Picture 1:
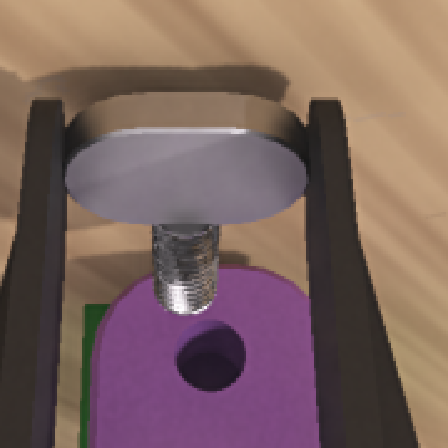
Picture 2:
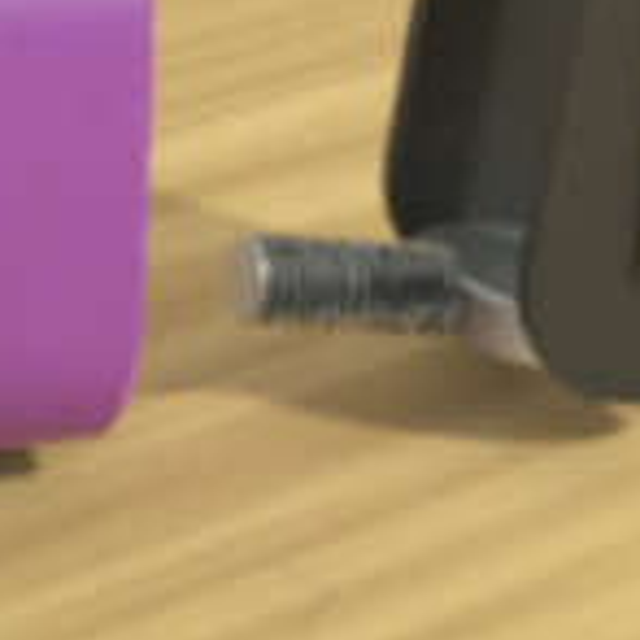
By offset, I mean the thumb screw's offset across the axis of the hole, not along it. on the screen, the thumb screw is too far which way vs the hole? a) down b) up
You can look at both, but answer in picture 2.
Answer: a
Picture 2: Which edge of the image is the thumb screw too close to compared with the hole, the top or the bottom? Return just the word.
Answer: bottom
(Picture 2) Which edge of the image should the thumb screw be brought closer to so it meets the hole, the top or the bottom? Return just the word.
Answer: top
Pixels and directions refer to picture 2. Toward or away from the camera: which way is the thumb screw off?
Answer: Away from the camera
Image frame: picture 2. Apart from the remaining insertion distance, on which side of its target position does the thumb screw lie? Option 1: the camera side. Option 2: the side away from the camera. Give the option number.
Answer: 2
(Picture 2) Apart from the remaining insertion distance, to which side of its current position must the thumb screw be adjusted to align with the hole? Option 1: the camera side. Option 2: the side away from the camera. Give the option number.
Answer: 1
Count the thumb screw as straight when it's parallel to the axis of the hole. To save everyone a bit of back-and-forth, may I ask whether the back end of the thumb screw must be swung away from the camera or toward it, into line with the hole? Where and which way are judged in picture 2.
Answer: Toward
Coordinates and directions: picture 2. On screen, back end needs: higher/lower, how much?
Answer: Higher, 7°
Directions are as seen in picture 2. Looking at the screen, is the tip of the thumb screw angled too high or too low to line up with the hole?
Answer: Too high
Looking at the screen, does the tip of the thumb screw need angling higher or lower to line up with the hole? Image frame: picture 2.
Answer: Lower
